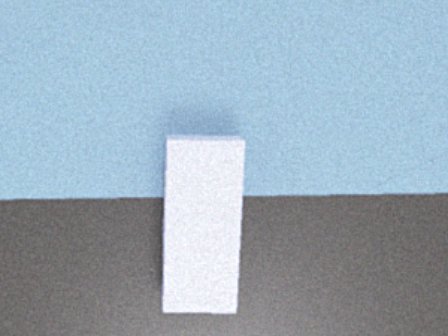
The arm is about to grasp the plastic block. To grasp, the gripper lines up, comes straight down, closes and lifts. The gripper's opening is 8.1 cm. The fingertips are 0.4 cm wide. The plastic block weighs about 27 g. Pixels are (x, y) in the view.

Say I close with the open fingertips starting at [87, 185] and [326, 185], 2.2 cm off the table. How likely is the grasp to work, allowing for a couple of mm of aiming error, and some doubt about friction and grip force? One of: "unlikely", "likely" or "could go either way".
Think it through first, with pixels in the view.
Way in: clear.
Between the pads: nothing. They close 0.3 cm short of it.
Answer: unlikely
